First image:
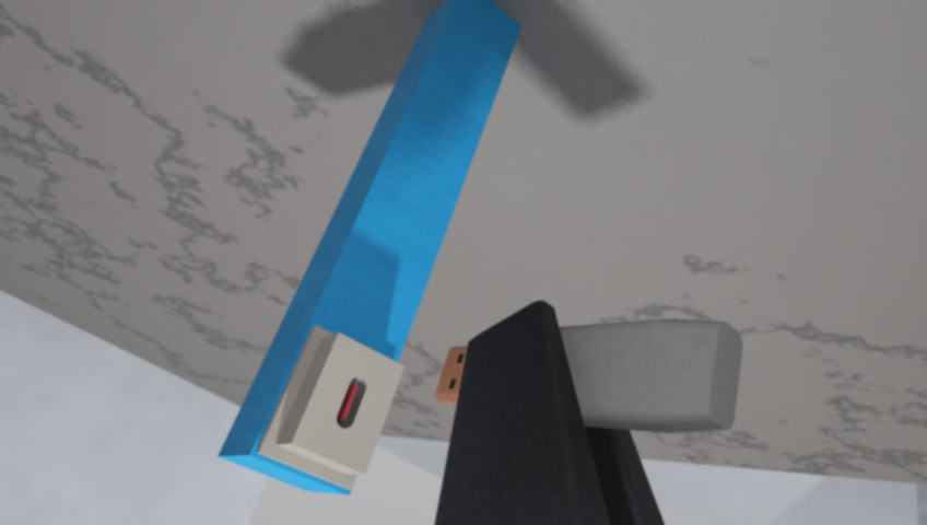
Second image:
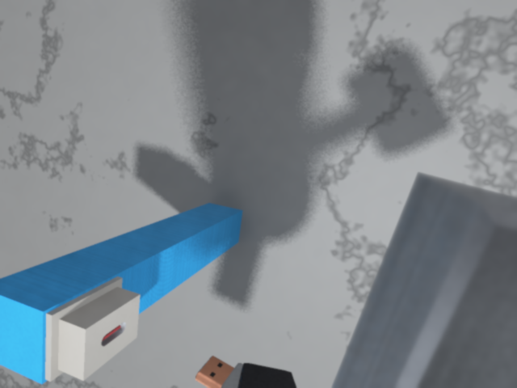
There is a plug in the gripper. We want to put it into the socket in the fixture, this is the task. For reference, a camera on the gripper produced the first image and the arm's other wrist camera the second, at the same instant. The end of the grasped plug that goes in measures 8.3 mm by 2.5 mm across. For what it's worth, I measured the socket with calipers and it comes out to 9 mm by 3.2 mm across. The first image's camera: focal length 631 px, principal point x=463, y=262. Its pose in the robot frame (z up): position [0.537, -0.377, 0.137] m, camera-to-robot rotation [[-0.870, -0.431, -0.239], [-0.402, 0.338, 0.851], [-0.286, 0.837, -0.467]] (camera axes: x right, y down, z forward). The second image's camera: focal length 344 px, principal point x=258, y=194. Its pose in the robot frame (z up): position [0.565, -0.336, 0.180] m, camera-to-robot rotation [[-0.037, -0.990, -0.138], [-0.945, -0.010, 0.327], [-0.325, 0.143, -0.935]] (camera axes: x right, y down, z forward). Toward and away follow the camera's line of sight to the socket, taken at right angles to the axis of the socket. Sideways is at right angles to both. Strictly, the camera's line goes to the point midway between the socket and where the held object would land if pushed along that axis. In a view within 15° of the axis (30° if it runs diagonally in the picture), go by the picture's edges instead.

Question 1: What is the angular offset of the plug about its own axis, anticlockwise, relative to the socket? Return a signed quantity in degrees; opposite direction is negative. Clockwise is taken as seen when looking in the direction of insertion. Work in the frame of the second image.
3

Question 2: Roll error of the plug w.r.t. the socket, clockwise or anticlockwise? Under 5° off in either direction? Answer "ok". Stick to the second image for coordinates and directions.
ok

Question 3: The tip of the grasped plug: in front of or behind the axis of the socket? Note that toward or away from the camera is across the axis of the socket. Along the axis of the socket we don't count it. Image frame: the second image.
Behind
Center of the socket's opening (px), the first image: x=351, y=402
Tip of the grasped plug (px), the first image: x=447, y=374
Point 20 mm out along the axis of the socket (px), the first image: x=409, y=391
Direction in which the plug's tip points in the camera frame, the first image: [-0.64, 0.13, 0.75]
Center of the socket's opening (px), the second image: x=114, y=333
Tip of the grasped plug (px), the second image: x=204, y=367
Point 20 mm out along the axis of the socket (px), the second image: x=180, y=359
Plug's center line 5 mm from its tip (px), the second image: x=221, y=377
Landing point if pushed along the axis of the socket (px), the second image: x=121, y=335
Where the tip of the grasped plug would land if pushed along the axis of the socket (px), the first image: x=369, y=391

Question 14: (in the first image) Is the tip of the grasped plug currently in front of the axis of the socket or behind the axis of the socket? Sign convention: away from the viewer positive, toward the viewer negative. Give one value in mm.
4

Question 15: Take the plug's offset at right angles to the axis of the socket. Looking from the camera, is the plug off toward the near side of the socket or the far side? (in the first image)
Far side
